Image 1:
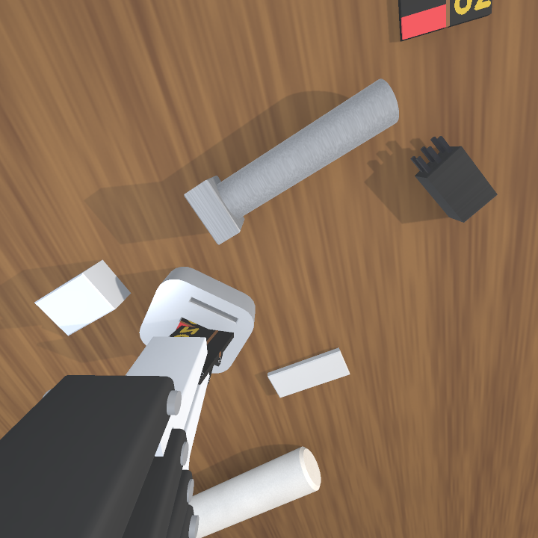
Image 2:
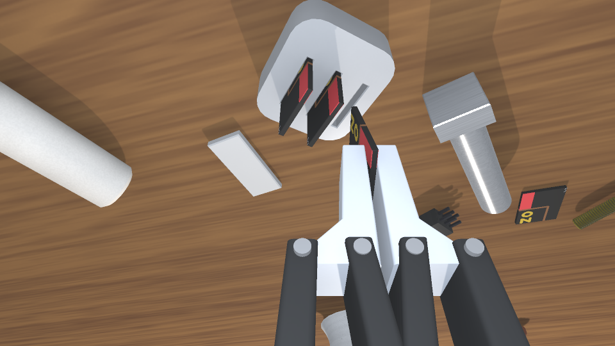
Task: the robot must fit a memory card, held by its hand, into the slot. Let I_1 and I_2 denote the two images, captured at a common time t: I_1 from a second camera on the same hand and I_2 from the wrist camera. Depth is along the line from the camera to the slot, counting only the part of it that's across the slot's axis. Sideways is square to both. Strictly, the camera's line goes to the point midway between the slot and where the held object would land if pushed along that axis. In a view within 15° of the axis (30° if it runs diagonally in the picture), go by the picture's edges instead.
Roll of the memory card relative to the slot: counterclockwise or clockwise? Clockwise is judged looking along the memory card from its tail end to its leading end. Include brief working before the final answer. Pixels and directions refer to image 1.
Across its leading end, its midline runs from [181, 327] to [234, 334]
Matched to the slot, that would run from [183, 315] to [231, 346]
So it's rolled about 28° counterclockwise
Answer: counterclockwise
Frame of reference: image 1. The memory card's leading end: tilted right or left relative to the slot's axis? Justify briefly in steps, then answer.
Leading end at [207, 330]
10 mm back along its center line: [196, 342]
If it were straight, that would be at [202, 345]
The difference has a component of 6.3 px left
At about 2.57 px/mm, that's 6.3 / 2.57 = 2.5 mm
Its tail end leans asin(2.5 / 10) = 14° that way, so its leading end points right
Answer: right
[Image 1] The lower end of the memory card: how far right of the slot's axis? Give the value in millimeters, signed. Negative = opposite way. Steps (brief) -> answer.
Leading end at [207, 330], slot at [214, 310]
Gap along the axis ≈ 17.2 mm
Pushed straight in, it lands at [214, 310]
Its miss has a component of 0.3 px right
Scale that way ≈ 2.1 px/mm
Offset = 0.3 / 2.1 = 0.1 mm
Answer: +0.1
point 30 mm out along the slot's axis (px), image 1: [200, 349]
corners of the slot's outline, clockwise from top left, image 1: [191, 297], [238, 319], [235, 322], [189, 301]
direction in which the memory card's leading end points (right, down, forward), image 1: [0.22, -0.29, 0.93]
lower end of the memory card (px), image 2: [352, 134]
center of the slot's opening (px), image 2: [349, 107]
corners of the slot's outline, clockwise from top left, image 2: [363, 84], [368, 86], [336, 127], [331, 125]
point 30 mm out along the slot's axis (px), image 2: [355, 157]
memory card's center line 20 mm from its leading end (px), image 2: [363, 162]
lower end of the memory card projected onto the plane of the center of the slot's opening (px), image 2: [349, 107]
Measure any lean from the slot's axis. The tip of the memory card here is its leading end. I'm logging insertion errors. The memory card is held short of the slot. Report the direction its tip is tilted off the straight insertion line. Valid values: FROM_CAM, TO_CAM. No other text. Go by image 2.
FROM_CAM
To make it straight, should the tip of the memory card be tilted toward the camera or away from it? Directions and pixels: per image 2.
The tip should be tilted 12° toward the camera.
